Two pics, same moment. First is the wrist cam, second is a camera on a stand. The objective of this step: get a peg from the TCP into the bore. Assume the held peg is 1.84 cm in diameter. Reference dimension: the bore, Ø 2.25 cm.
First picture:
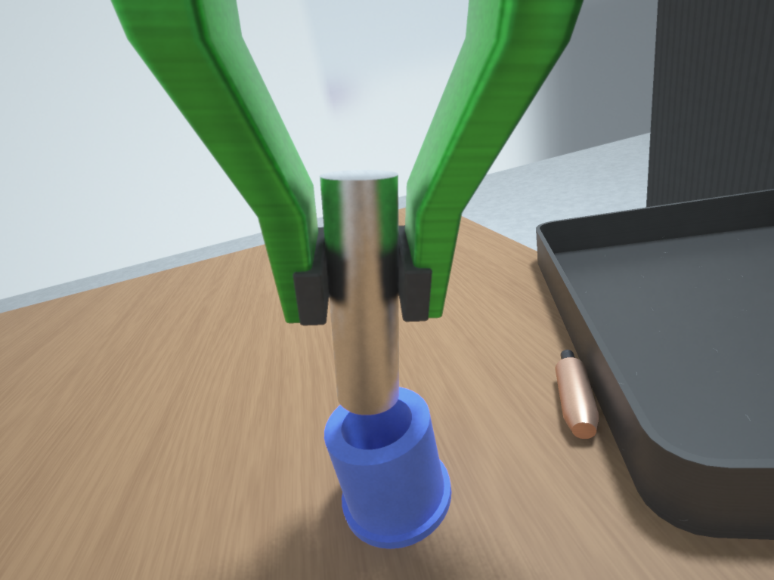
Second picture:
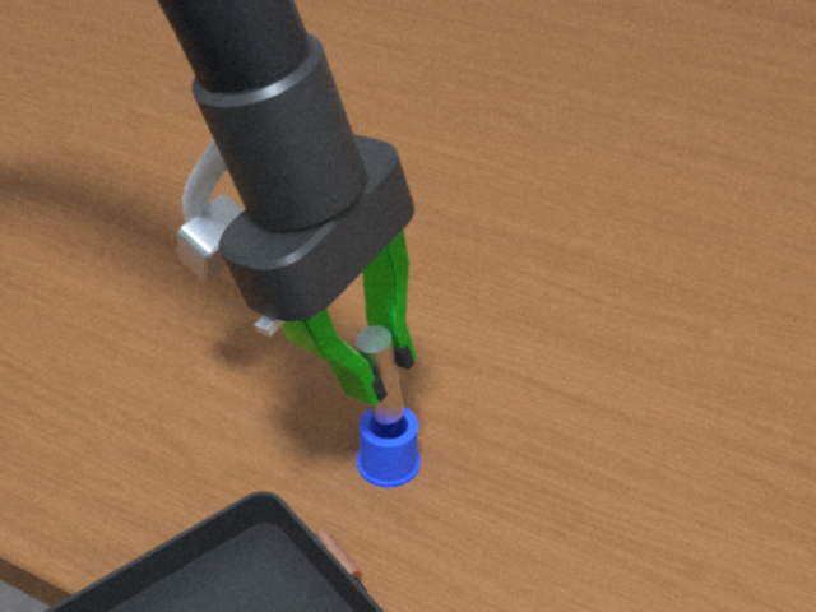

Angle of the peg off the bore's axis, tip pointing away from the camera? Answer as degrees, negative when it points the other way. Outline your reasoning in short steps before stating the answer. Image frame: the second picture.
Tip at (388,410)
50 mm back along its center line: (376,355)
If it were straight, that would be at (388,344)
The difference has a component of 9.4 px nearer to the camera
At about 1.28 px/mm, that's 9.4 / 1.28 = 7.3 mm
Its rear end leans asin(7.3 / 50) = 8° that way, so its tip points further from the camera
Answer: +8

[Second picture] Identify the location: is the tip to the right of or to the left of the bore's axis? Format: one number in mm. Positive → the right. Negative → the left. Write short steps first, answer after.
Tip at (388,410), bore at (388,424)
Gap along the axis ≈ 11.2 mm
Pushed straight in, it lands at (387,424)
Its miss has a component of 0.8 px to the left
Scale that way ≈ 1.76 px/mm
Offset = 0.8 / 1.76 = 0.5 mm
Answer: -0.5

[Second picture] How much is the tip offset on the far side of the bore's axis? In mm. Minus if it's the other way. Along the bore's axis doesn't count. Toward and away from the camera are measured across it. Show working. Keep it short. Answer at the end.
The second picture: tip at (388,410), bore at (388,424)
The first picture: tip at (368,393), bore at (376,421)
Let g be the gap along the axis, d the offset away from the second picture's camera, and s the offset to the right in the second picture
s ≈ -0.4 mm
In the second picture it looks 8.0 mm out along the axis: 0.69 g + 0.73 d = 8.0
In the first picture it looks 8.1 mm out along the axis: 0.76 g - 0.32 d + 0.57 s = 8.1
Solving: g = 11.1 mm, d = 0.4 mm
Answer: +0.4

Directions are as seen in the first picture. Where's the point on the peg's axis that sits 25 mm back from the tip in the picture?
(365,319)

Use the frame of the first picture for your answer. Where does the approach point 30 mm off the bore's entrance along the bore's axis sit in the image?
(353,339)

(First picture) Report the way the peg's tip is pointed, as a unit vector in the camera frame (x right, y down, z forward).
[0.01, 0.92, 0.40]

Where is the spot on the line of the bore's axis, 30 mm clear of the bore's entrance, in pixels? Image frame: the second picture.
(388,387)

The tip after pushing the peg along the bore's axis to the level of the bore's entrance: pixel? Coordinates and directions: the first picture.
(376,422)
